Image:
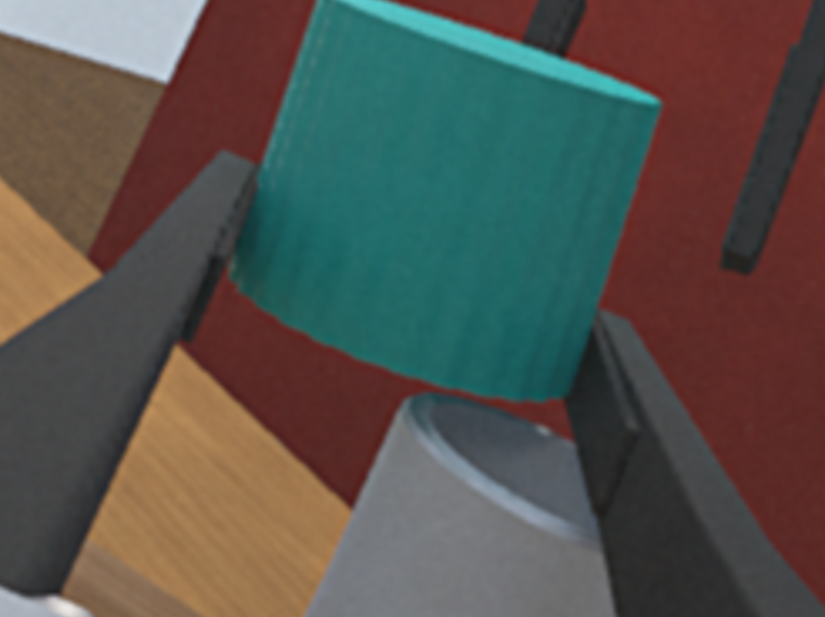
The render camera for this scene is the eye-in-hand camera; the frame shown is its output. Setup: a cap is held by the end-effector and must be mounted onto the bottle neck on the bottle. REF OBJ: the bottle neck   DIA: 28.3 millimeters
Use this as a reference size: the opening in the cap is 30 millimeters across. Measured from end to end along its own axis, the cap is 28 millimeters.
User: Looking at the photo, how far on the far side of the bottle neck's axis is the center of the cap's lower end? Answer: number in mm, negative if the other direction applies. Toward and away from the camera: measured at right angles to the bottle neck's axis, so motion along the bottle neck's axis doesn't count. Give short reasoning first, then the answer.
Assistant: Lower end at (398, 325), bottle neck at (546, 470)
Gap along the axis ≈ 3.6 mm
Pushed straight on, it lands at (383, 359)
Its miss has a component of 23.7 px away from the camera
Scale that way ≈ 2.79 px/mm
Offset = 23.7 / 2.79 = 8.5 mm
Answer: 8.5
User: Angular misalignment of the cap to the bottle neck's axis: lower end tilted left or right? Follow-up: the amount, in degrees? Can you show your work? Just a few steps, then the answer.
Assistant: Lower end at (398, 325)
20 mm back along its center line: (463, 126)
If it were straight, that would be at (485, 135)
The difference has a component of 23.4 px left
At about 10.37 px/mm, that's 23.4 / 10.37 = 2.3 mm
Its upper end leans asin(2.3 / 20) = 7° that way, so its lower end points right
Answer: 7° right
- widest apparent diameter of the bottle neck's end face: 311 px
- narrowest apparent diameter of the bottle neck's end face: 81 px
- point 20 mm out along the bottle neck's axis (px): (638, 266)
